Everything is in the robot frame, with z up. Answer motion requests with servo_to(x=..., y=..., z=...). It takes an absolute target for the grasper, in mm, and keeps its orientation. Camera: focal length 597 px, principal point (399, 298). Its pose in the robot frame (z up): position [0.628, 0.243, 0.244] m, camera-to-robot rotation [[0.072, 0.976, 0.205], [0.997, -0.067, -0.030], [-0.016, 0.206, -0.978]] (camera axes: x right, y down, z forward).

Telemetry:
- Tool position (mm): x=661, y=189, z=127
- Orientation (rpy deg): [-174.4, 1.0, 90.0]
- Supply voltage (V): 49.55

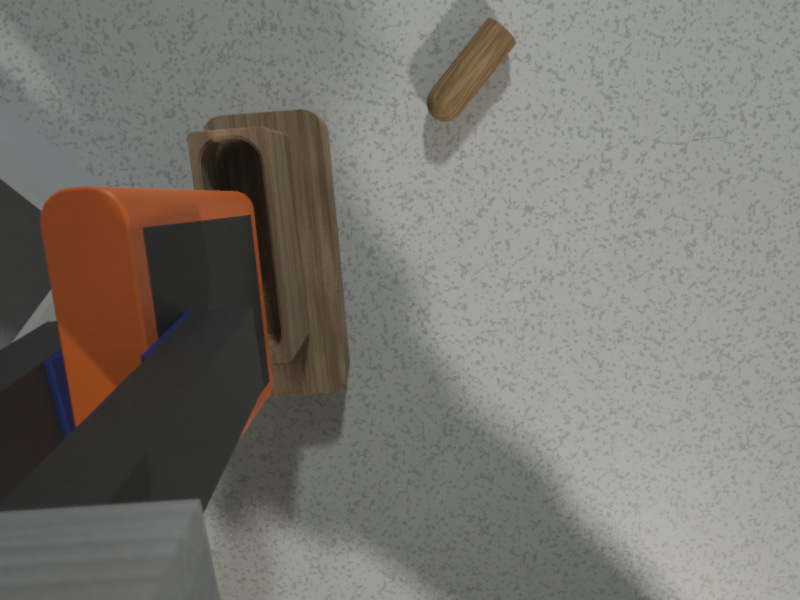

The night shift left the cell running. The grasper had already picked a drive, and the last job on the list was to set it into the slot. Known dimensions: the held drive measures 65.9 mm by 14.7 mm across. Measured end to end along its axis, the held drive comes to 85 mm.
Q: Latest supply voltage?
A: 49.55 V

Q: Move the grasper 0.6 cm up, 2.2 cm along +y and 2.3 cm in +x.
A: servo_to(x=684, y=211, z=133)

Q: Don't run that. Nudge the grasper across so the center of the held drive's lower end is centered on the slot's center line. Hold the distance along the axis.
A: servo_to(x=647, y=189, z=127)
